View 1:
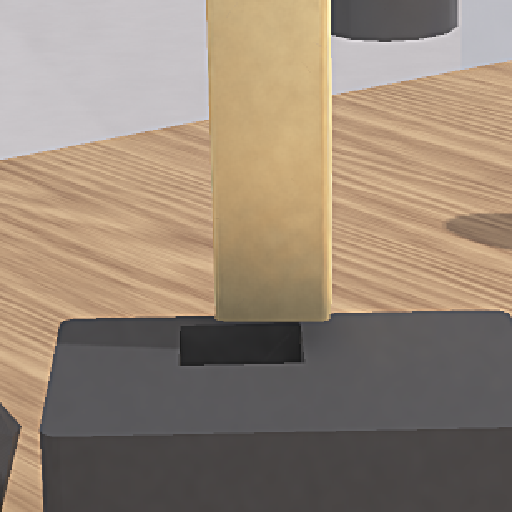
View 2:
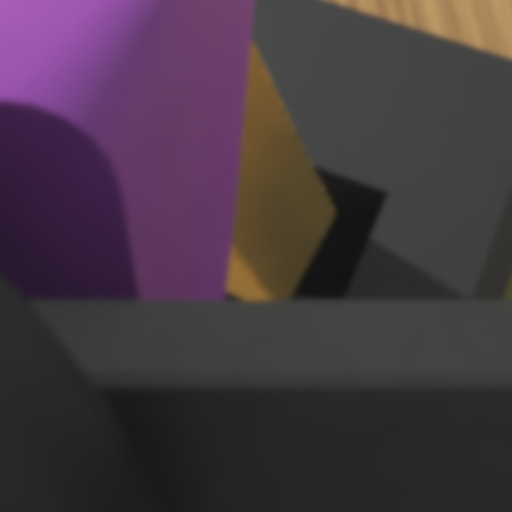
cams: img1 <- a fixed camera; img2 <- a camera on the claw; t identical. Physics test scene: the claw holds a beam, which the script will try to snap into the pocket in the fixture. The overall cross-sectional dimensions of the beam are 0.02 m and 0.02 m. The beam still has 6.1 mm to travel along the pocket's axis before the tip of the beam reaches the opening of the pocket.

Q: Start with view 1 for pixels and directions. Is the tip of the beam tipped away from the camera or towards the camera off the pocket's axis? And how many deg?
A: Away, 3°
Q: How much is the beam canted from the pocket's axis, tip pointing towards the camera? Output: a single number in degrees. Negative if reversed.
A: -3
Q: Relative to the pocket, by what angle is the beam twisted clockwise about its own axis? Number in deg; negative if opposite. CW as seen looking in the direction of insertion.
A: 5
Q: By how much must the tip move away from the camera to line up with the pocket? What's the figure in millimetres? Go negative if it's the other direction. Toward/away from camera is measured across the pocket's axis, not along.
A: -5.5
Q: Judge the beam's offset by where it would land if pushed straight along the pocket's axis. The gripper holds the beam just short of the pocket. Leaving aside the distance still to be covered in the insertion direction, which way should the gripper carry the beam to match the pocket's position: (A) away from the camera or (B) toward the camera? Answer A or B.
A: B
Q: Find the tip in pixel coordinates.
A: (275, 301)
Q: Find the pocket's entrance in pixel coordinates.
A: (241, 343)
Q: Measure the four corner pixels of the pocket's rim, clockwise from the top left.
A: (180, 325), (300, 323), (305, 363), (178, 365)
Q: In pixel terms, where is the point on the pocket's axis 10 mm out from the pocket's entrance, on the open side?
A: (240, 289)
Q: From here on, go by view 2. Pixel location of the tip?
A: (262, 238)
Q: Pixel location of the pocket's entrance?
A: (312, 229)
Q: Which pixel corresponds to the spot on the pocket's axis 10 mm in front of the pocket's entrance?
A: (301, 214)
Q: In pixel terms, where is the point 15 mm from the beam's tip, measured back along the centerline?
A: (243, 212)
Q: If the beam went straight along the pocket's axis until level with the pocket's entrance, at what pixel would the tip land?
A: (269, 247)
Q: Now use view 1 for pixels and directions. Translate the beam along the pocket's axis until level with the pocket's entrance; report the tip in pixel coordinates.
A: (275, 333)
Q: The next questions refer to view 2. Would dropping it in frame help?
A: No
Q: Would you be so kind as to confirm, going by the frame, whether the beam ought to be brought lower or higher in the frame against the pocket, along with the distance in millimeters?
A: Higher, 3.2 mm
